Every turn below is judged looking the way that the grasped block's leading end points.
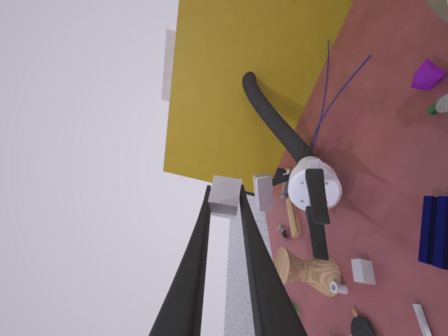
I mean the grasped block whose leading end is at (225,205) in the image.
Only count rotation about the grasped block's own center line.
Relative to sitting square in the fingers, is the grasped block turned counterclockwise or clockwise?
Clockwise
